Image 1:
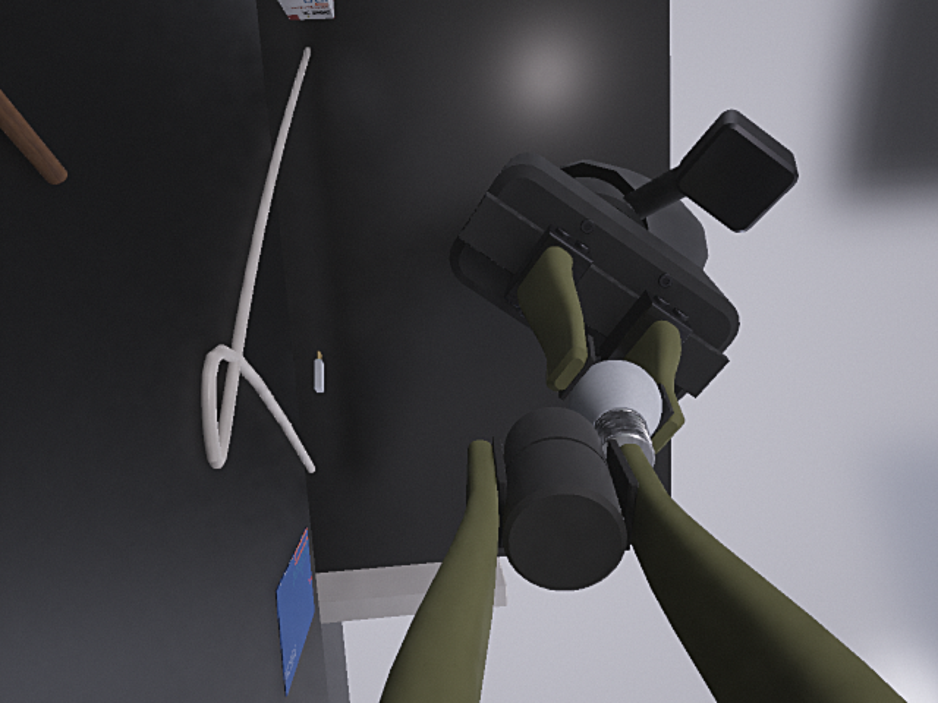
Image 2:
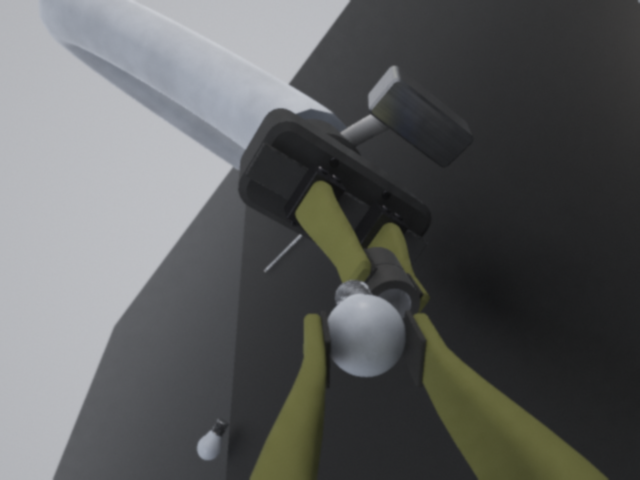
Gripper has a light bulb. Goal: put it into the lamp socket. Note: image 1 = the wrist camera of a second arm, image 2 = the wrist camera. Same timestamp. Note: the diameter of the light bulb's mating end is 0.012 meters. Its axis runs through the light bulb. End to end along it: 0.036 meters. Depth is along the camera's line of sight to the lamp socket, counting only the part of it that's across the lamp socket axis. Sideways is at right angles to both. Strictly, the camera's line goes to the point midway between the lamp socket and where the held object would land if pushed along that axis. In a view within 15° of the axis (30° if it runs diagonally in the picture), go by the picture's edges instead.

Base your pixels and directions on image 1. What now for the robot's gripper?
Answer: Tilt the light bulb's tail end 4° left, pivoting on its leading end. Move the light bulb 13.4 mm left and 7.0 mm towards the camera. Then guide it straight in.
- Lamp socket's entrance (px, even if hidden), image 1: (552, 451)
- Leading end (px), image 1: (625, 460)
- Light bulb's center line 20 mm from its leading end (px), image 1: (616, 415)
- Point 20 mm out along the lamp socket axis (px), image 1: (546, 410)
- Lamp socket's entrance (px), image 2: (392, 305)
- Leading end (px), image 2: (353, 296)
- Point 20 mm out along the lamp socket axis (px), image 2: (408, 339)
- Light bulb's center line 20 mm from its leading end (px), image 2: (362, 325)
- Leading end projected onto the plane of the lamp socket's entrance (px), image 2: (351, 291)
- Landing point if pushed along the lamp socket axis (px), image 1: (628, 468)
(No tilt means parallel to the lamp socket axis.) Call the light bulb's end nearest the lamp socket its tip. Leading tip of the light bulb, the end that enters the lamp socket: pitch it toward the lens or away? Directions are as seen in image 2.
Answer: Toward the lens
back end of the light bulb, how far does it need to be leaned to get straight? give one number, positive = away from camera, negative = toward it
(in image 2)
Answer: +4°
